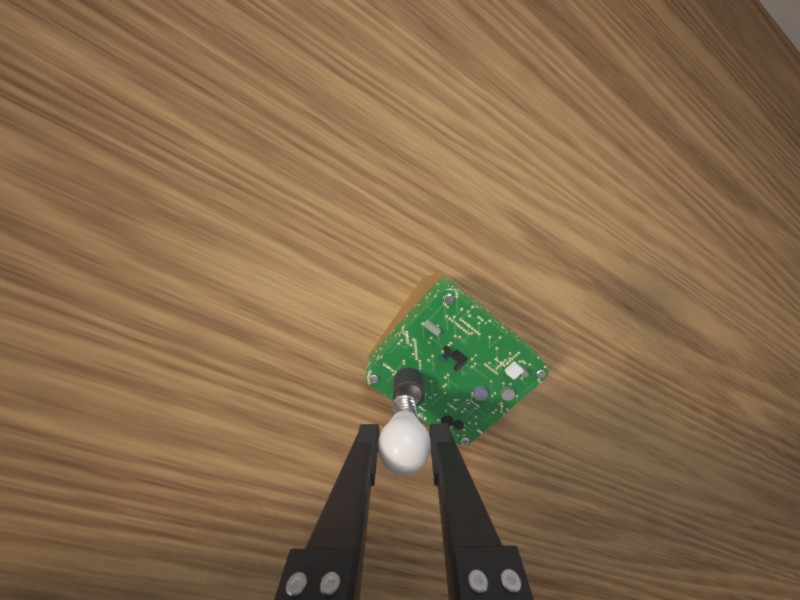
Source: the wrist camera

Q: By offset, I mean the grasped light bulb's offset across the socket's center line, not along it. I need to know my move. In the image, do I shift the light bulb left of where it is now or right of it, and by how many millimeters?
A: Right of it, 2.3 mm
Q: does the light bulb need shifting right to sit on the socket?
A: yes
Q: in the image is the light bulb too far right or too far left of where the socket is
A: too far left
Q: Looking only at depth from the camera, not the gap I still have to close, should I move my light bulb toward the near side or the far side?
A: Toward the near side.
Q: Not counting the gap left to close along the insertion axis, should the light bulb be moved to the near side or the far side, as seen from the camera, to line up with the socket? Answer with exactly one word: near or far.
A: near
